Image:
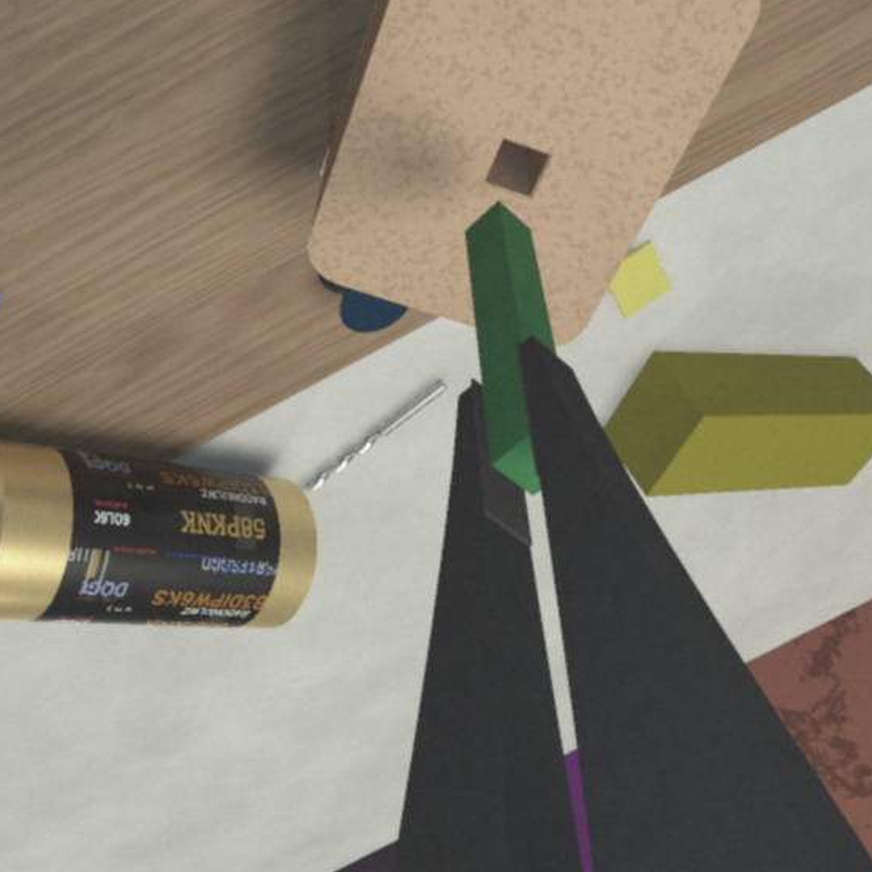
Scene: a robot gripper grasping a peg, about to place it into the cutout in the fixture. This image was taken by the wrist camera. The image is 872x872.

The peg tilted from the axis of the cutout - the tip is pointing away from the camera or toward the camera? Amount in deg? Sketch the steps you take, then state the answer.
If it were straight, the peg would be seen about 30° from end-on
It's seen about 29° from end-on
Its back end leans 30 - 29 = 1° toward the camera, so its tip points away from the camera
Answer: Away, 1°

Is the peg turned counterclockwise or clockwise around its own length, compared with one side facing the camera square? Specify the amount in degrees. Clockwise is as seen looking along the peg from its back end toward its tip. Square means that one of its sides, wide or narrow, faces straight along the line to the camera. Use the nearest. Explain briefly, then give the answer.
Across its tip, its midline runs from [480, 244] to [514, 214]
Square to the camera, that would run from [474, 233] to [520, 225]
So it's rolled about 36° counterclockwise
Answer: Counterclockwise, 36°

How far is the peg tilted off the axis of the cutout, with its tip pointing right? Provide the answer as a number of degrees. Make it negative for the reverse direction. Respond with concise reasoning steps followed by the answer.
Tip at [497, 229]
30 mm back along its center line: [509, 302]
If it were straight, that would be at [499, 305]
The difference has a component of 9.4 px right
At about 5.05 px/mm, that's 9.4 / 5.05 = 1.9 mm
Its back end leans asin(1.9 / 30) = 4° that way, so its tip points left
Answer: -4

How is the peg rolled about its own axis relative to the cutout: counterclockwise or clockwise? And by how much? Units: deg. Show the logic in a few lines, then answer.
Across its tip, its midline runs from [480, 244] to [514, 214]
Matched to the cutout, that would run from [488, 248] to [506, 209]
So it's rolled about 24° clockwise
Answer: Clockwise, 24°

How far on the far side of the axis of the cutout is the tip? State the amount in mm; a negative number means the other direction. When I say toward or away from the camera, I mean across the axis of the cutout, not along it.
2.2

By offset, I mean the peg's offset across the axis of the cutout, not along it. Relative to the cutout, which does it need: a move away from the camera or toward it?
toward

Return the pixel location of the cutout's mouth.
[516, 169]

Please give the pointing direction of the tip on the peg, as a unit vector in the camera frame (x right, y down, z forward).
[0.00, -0.61, 0.79]

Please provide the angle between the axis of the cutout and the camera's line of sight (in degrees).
27°

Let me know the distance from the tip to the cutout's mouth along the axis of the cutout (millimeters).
23.2 mm

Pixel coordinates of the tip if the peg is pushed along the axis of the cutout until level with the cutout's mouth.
[495, 179]
